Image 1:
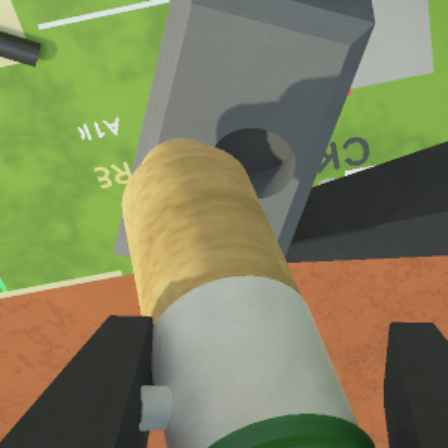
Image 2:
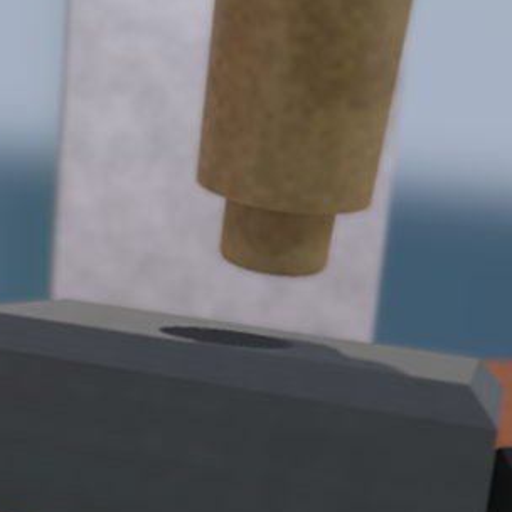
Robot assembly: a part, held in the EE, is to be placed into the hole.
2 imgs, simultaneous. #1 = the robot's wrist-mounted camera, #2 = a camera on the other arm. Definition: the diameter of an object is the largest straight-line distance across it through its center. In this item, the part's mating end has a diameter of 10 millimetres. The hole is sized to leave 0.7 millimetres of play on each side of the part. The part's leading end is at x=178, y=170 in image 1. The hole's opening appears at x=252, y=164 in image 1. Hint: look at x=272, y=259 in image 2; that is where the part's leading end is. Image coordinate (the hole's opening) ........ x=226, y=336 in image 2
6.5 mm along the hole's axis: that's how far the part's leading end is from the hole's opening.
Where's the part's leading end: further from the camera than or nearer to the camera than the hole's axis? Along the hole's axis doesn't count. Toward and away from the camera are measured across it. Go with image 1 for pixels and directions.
nearer
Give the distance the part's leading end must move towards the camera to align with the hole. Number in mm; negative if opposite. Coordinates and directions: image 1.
-2.3
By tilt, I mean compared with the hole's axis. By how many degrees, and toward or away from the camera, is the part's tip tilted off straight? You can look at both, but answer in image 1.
3 degrees, away from the camera.
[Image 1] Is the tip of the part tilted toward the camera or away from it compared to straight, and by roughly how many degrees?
Away from the camera, 3°
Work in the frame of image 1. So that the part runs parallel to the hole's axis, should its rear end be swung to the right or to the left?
left
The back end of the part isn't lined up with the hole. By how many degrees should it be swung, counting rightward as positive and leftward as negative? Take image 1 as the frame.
-15°
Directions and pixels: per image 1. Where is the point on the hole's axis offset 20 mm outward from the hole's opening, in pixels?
x=247, y=262
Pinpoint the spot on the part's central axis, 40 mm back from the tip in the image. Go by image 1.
x=251, y=406
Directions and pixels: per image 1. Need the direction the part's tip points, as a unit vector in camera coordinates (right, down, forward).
[-0.24, -0.60, 0.76]
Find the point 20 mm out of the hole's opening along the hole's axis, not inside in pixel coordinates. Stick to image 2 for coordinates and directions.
x=256, y=92
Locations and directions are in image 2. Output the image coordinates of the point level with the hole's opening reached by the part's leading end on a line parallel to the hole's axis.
x=263, y=330
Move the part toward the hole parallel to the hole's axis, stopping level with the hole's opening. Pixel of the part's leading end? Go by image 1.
x=182, y=142
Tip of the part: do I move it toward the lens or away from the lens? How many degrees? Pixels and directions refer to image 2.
Toward the lens, 15°
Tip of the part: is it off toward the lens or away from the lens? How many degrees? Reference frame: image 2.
Away from the lens, 15°
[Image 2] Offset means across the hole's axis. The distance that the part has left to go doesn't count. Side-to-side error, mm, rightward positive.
3.1 mm
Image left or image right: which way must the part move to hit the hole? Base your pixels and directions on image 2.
Image left
